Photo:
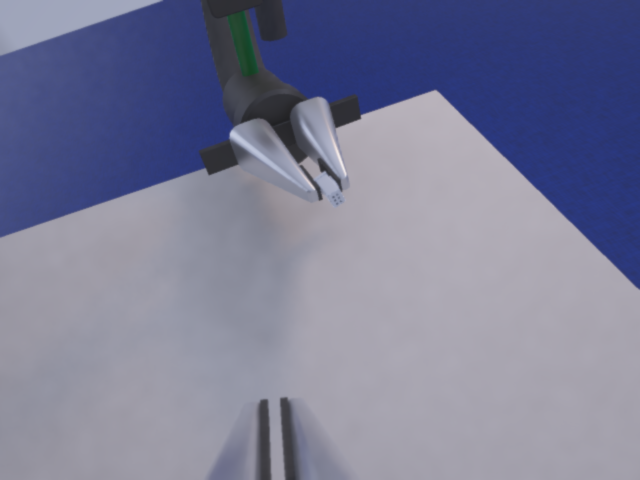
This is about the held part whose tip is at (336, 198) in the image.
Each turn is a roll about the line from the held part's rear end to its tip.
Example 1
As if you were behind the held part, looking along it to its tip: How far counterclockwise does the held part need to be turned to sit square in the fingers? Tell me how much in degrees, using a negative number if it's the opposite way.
+15
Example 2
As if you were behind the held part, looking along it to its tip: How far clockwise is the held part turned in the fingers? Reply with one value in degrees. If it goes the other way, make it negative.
+15
